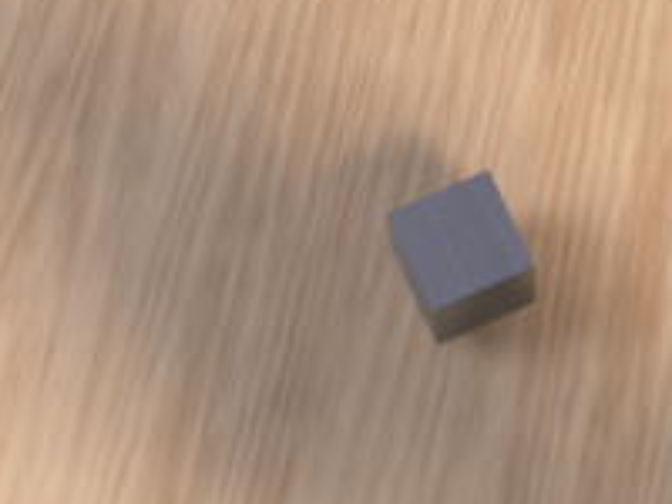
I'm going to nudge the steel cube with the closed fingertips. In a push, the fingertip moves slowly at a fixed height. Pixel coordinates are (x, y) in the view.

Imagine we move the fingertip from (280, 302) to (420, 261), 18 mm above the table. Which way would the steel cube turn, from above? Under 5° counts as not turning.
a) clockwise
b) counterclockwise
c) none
c
